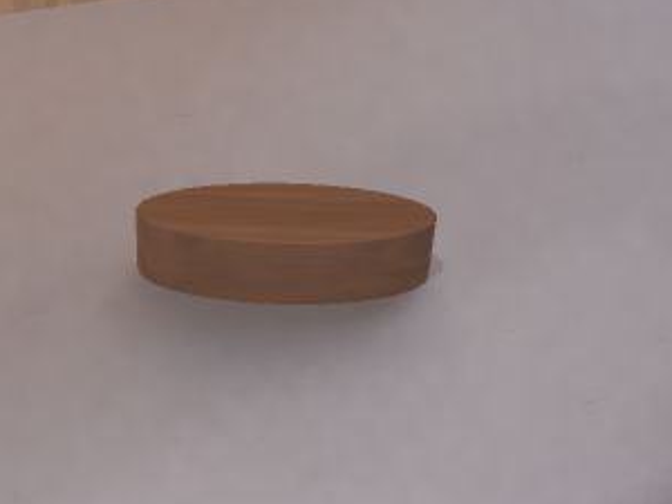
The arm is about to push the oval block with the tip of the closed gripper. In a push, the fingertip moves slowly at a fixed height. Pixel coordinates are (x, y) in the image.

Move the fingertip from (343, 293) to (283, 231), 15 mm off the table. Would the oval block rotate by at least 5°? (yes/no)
yes
